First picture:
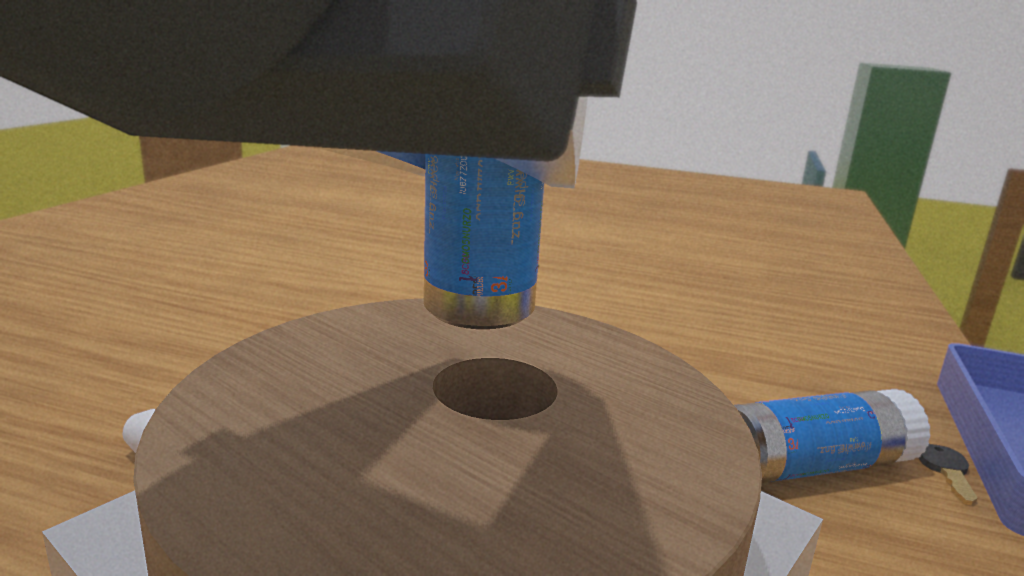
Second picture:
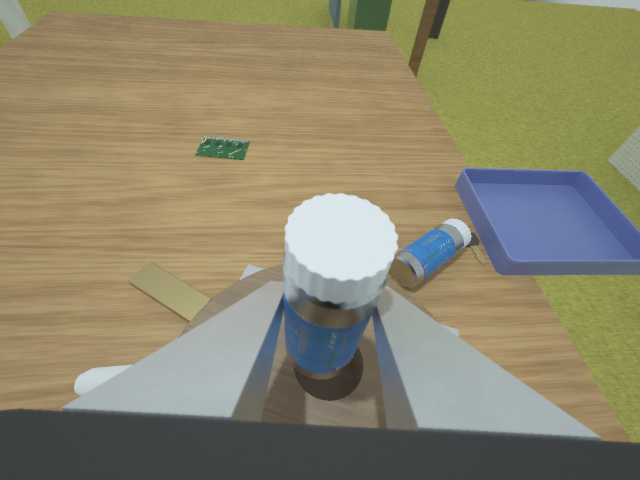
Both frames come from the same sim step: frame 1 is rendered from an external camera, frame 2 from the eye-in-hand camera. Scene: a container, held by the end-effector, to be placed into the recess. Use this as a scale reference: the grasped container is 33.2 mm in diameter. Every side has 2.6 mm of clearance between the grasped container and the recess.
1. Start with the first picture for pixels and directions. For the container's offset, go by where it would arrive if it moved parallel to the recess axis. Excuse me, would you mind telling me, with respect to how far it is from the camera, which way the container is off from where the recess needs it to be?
Too far from the camera

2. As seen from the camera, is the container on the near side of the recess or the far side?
far

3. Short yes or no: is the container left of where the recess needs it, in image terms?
Yes

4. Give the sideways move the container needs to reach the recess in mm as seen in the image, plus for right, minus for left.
+6 mm
